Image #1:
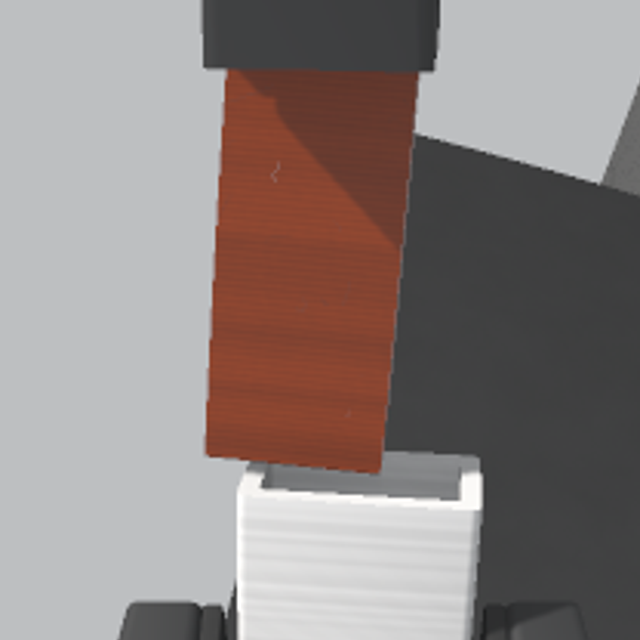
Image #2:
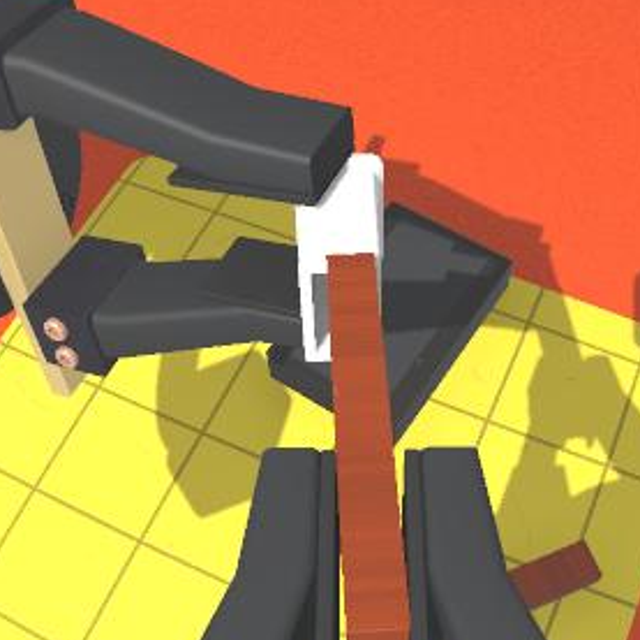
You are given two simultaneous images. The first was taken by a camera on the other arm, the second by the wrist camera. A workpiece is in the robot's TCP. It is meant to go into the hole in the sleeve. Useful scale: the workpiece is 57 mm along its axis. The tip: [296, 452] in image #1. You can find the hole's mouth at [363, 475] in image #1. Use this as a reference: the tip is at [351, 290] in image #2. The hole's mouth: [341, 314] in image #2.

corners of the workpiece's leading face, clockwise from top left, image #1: [218, 431], [384, 448], [380, 475], [204, 457]
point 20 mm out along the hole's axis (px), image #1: [371, 247]
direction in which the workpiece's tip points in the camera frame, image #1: [-0.08, 0.93, 0.35]
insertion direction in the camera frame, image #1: [-0.03, 0.93, 0.37]
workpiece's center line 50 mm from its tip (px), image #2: [374, 601]
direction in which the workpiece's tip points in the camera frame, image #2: [-0.07, -0.76, 0.65]
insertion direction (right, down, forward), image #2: [-0.05, -0.72, 0.69]
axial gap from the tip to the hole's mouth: 1 mm
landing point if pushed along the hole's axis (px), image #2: [350, 285]
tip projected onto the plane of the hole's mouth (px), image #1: [296, 464]

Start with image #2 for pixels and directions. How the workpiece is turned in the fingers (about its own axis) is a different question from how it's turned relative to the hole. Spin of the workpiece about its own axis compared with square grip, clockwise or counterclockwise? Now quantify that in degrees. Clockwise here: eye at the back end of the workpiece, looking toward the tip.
0°

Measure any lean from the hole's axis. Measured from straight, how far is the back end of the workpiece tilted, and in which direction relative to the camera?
3°, away from the camera

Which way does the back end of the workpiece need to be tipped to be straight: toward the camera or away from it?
The back end needs to be tipped toward the camera.

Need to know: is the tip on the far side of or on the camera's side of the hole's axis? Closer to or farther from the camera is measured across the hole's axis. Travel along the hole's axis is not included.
camera's side

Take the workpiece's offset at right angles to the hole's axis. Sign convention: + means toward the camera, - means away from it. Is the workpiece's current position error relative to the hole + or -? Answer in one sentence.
The error is +.

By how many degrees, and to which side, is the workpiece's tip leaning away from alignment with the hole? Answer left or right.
2 degrees, left
